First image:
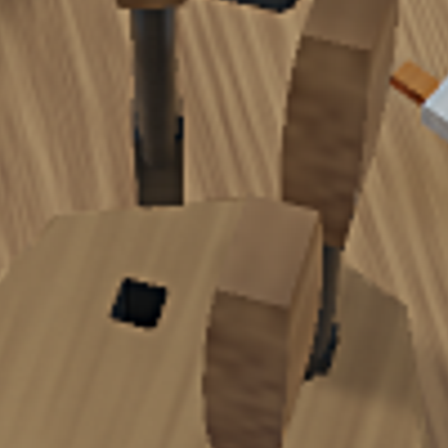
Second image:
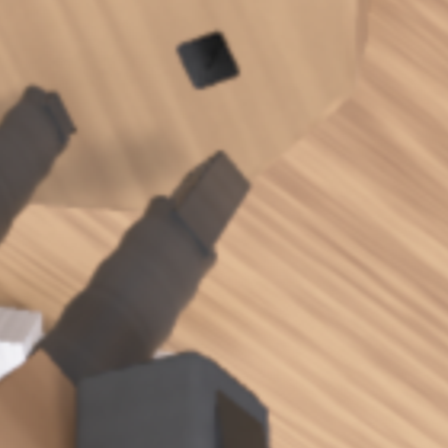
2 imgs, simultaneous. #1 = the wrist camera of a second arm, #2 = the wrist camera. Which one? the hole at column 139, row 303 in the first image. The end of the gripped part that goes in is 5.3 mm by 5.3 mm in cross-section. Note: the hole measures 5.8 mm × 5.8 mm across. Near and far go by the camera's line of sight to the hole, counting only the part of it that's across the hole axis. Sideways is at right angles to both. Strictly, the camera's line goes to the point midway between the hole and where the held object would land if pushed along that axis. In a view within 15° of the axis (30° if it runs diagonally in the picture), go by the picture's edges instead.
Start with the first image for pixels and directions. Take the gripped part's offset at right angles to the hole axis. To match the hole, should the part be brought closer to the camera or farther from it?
Closer
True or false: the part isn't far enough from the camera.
False
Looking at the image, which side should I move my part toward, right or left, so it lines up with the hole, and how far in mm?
Left, 3.3 mm
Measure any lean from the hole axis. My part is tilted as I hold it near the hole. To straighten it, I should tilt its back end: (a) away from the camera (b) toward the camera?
a
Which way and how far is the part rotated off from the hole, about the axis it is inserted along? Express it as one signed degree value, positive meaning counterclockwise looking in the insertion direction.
+18°
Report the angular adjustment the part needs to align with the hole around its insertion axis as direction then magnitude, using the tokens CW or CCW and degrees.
CW 18
